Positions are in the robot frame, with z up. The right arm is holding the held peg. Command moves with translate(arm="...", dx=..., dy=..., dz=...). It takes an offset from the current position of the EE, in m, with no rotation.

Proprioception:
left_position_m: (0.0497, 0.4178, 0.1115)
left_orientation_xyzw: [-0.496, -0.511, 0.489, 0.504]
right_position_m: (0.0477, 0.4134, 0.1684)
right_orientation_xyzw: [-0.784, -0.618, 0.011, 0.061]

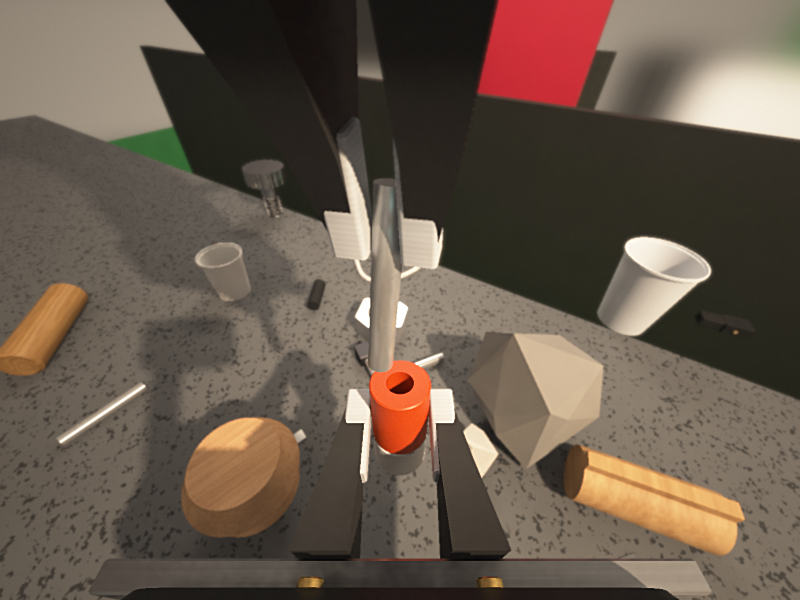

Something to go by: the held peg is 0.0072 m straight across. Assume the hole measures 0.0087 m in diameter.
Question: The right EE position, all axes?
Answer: (0.0477, 0.4134, 0.1684)

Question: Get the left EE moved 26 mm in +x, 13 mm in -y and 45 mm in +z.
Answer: translate(arm="left", dx=0.0260, dy=-0.0130, dz=0.0450)
